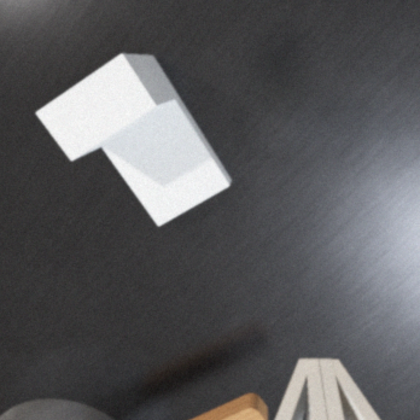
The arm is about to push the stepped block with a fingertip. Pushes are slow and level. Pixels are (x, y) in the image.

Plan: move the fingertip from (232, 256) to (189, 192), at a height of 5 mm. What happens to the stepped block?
It slides along with almost no turn.
